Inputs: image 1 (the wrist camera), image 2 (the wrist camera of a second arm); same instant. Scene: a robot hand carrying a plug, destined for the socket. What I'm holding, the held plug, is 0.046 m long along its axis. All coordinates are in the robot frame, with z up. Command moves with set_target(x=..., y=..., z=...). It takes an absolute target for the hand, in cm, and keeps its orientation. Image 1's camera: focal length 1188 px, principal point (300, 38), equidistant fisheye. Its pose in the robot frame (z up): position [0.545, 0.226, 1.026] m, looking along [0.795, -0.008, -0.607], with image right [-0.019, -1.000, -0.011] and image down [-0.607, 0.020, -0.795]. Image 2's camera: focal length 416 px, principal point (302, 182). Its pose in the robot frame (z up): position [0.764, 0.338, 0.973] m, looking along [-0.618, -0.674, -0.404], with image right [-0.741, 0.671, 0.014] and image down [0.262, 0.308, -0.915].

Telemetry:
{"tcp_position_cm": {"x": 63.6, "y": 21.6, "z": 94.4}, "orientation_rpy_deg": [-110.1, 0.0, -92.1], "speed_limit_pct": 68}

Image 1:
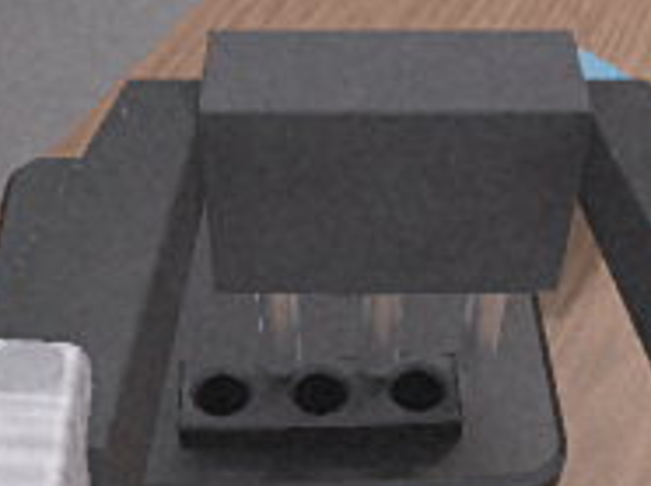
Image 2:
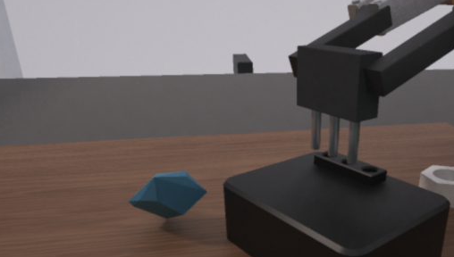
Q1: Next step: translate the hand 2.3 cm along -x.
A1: set_target(x=61.3, y=21.6, z=94.4)
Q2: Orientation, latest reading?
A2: [-110.1, 0.0, -92.1]
